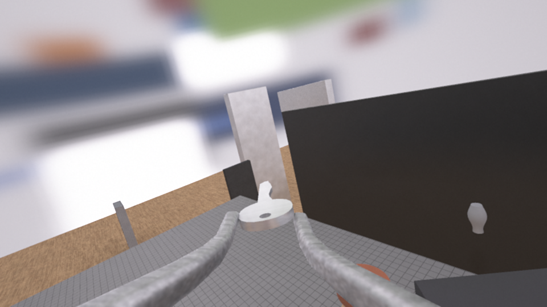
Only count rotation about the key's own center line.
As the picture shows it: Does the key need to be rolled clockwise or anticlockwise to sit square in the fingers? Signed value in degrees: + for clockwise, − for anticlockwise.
13
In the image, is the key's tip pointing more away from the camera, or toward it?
away
